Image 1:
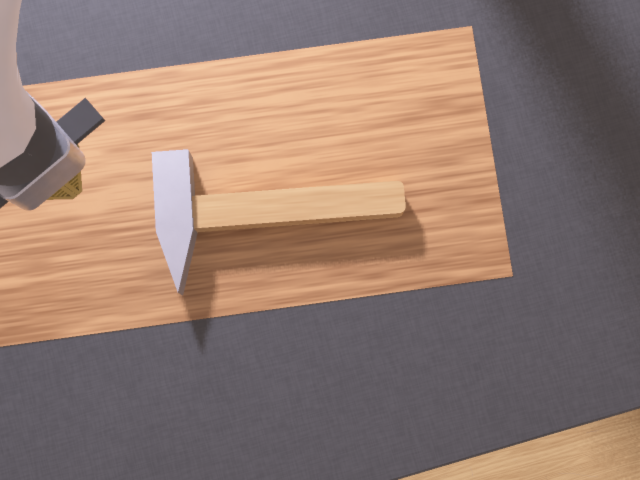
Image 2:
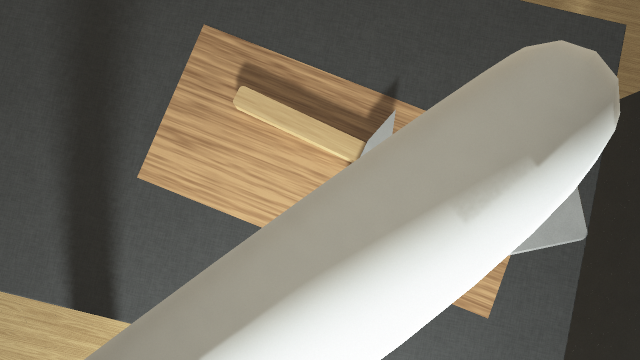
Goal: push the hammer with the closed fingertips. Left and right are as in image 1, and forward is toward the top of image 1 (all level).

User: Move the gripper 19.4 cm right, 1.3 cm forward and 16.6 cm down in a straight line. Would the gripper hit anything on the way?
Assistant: Yes.
